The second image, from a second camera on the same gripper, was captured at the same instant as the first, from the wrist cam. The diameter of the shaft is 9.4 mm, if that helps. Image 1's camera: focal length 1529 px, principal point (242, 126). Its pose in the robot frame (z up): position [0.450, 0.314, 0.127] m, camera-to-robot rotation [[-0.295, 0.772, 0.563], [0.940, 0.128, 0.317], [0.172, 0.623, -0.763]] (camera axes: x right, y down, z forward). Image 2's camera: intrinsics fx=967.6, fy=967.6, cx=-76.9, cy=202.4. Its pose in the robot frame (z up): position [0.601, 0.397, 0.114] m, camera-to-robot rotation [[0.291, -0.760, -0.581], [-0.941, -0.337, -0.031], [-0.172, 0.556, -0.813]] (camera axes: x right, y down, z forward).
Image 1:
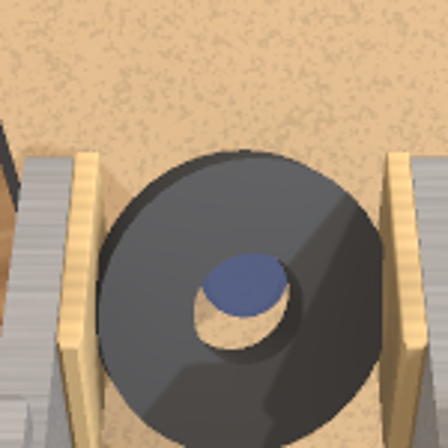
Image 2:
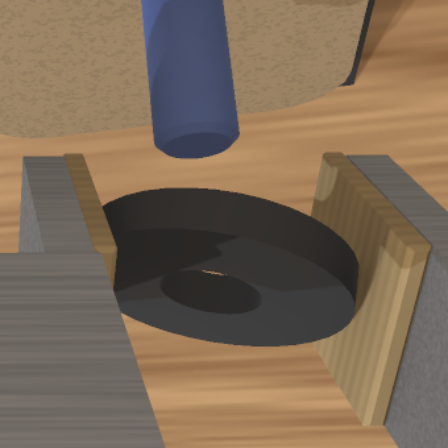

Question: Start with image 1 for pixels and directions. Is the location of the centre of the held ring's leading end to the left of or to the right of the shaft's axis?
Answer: Left
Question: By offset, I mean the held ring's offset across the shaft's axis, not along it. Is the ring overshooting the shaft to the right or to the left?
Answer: left
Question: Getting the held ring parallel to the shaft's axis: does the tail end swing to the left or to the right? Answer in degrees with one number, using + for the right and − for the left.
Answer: -16
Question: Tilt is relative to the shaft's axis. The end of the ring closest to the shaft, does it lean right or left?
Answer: It leans left.
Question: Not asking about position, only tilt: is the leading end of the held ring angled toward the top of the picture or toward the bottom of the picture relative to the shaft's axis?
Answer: Up
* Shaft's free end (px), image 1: (243, 274)
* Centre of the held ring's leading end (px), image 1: (235, 295)
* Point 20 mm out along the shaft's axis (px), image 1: (244, 308)
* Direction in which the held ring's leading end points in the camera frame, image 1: [-0.28, -0.16, 0.95]
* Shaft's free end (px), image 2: (197, 146)
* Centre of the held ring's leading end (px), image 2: (216, 253)
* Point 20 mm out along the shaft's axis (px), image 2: (215, 319)
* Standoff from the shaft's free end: 1.3 cm
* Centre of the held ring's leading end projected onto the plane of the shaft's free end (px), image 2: (204, 145)
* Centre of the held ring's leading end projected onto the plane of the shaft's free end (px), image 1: (235, 274)
